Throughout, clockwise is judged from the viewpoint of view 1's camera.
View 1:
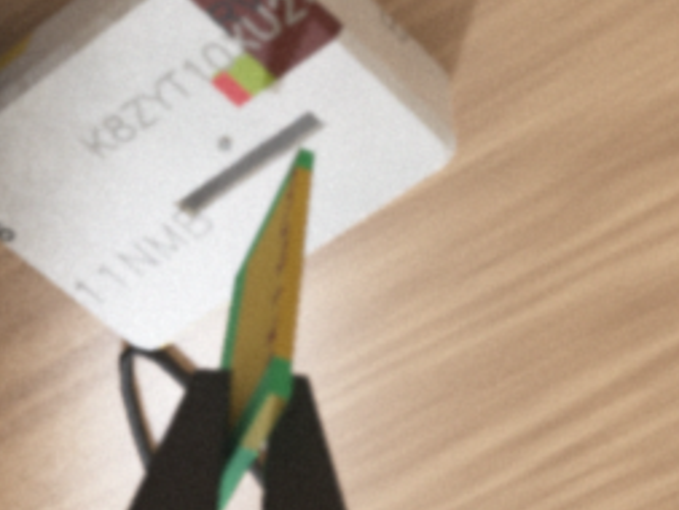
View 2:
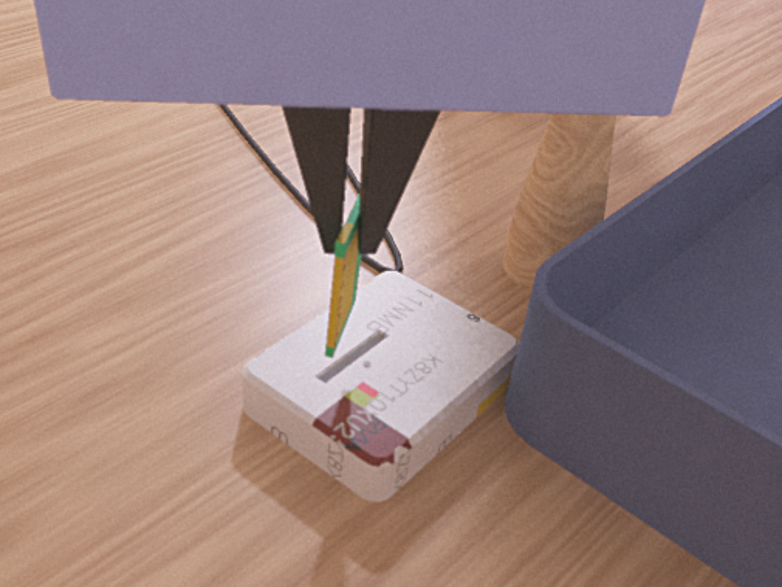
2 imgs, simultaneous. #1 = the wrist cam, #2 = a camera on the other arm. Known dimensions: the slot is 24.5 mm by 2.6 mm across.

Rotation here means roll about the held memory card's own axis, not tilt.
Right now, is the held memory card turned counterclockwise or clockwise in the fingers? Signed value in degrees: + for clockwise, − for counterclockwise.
16
